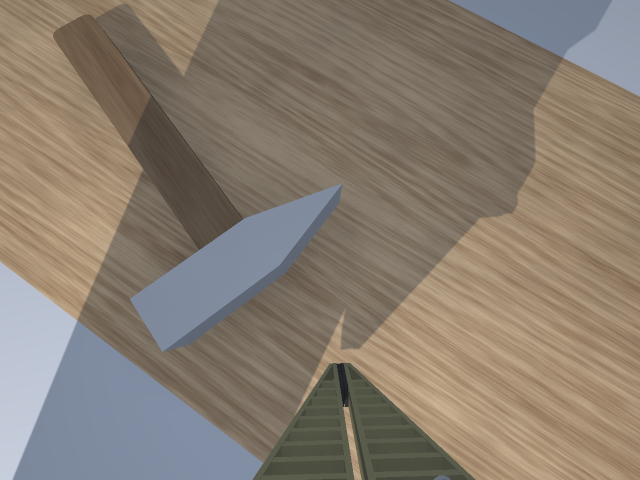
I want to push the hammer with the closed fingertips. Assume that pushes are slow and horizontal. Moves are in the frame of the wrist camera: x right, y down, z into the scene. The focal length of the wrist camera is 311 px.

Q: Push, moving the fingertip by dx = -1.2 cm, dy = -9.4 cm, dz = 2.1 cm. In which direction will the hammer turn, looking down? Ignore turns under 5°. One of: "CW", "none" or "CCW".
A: CCW

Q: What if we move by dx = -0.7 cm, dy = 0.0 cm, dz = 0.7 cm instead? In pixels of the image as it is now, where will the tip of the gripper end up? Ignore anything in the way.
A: [327, 366]
